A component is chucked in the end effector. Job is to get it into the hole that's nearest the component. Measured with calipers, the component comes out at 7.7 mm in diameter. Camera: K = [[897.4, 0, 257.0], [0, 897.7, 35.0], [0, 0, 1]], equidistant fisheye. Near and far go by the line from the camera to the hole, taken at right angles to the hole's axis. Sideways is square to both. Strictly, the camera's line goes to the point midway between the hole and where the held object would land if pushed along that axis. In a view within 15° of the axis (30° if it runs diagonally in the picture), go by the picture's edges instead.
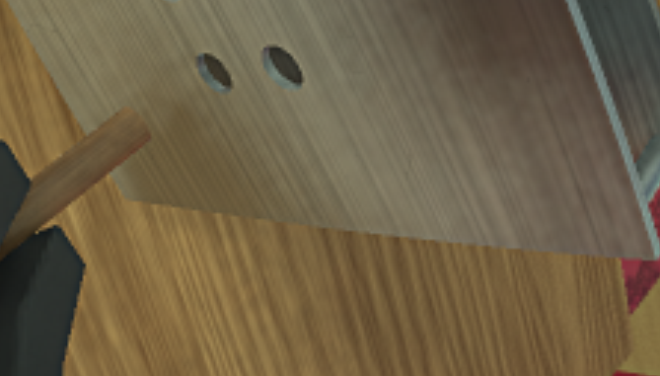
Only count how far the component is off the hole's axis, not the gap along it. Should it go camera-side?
Yes.

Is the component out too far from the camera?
Yes

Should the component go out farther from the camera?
No
